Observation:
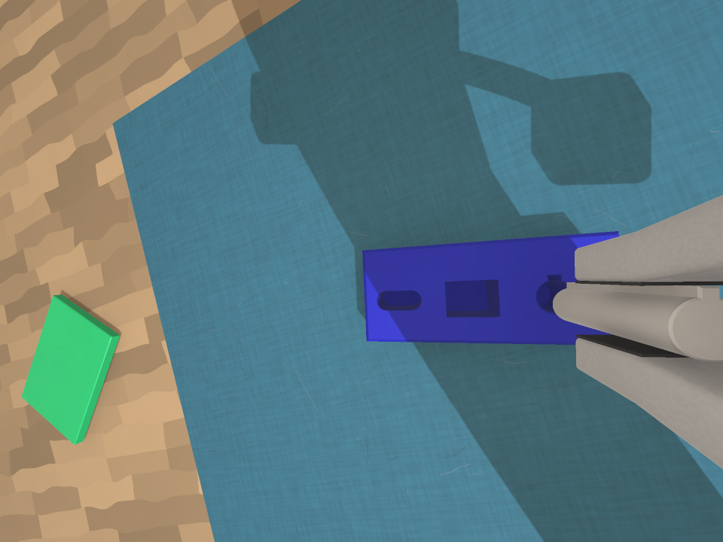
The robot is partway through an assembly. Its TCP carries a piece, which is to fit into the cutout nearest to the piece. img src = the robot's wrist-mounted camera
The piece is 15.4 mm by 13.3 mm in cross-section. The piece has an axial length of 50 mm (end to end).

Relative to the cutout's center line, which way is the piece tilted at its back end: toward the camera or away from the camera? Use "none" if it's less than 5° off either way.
none
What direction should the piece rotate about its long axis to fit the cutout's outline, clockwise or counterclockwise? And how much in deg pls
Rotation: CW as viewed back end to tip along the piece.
2° counterclockwise
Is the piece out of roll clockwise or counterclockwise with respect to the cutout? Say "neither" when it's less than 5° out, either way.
neither
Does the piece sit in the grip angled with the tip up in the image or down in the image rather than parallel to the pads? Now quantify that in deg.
1° down
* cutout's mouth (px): (556, 296)
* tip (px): (571, 304)
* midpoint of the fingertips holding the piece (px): (617, 308)
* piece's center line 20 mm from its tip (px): (607, 311)
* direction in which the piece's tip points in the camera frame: [0.25, 0.01, 0.97]
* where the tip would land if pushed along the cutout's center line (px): (555, 301)
